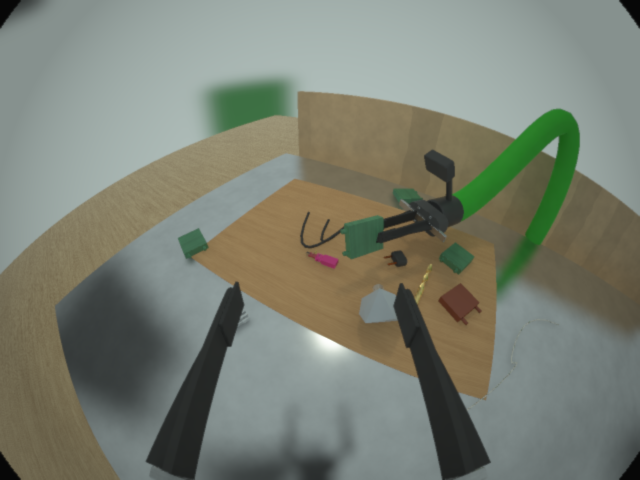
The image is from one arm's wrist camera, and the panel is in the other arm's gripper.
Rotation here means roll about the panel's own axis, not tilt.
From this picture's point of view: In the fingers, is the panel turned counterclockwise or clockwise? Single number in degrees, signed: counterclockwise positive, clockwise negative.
20
